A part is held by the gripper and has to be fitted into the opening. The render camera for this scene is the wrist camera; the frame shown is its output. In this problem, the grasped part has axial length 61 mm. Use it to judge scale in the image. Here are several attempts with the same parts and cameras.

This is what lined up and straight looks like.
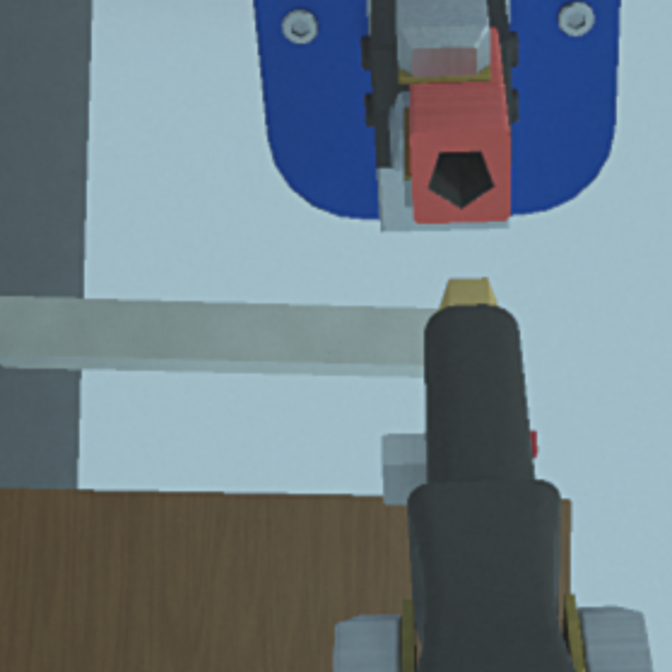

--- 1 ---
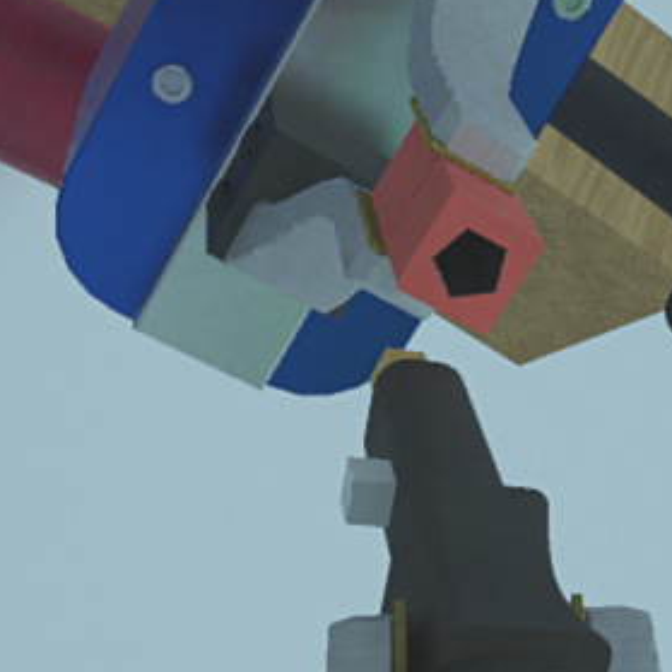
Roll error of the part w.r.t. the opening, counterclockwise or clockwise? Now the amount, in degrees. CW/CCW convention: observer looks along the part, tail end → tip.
21° counterclockwise
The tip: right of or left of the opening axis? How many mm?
8.4 mm left
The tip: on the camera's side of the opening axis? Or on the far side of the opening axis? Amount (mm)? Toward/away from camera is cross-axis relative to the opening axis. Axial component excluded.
7.2 mm to the far side
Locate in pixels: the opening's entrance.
(470, 265)

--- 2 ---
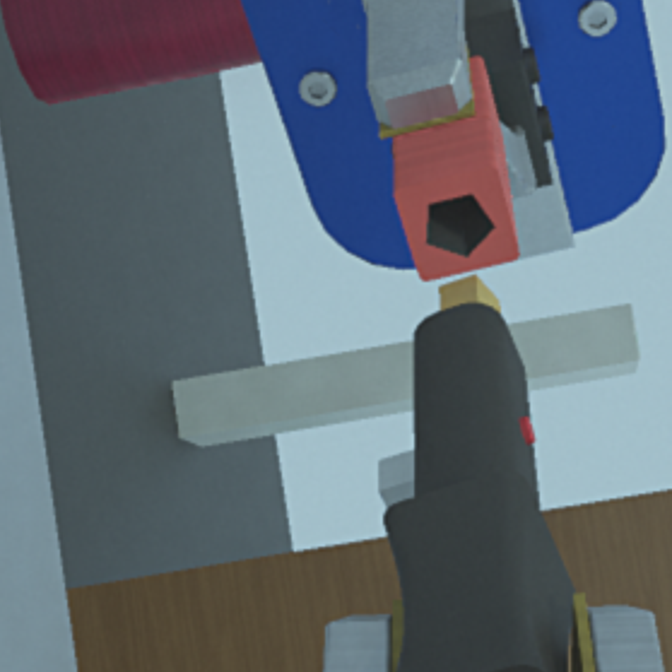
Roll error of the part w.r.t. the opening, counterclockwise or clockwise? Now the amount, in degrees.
6° counterclockwise
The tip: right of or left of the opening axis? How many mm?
0.2 mm right
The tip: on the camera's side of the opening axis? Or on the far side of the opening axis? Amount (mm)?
1.6 mm to the far side
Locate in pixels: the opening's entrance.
(457, 225)

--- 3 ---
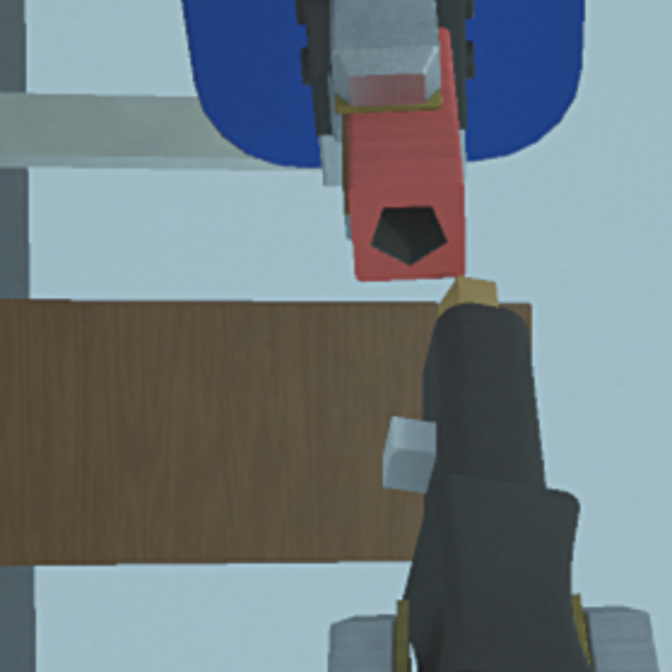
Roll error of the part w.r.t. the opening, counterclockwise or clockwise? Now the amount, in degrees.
13° clockwise
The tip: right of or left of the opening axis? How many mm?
4.7 mm right
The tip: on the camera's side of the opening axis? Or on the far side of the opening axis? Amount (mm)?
6.2 mm to the far side
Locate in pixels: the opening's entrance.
(408, 233)

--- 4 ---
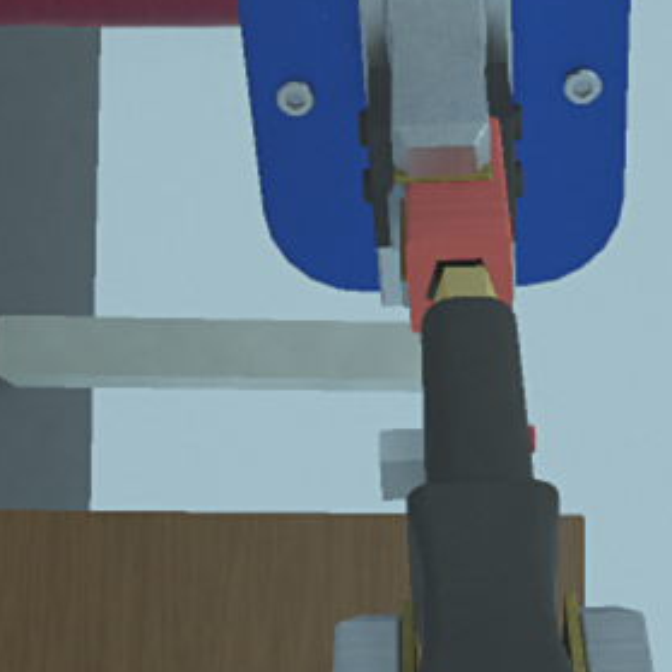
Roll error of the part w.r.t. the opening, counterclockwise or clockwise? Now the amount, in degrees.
1° clockwise
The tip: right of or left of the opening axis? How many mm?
0.4 mm right
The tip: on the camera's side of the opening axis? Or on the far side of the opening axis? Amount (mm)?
4.4 mm to the camera's side
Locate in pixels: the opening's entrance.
(460, 285)
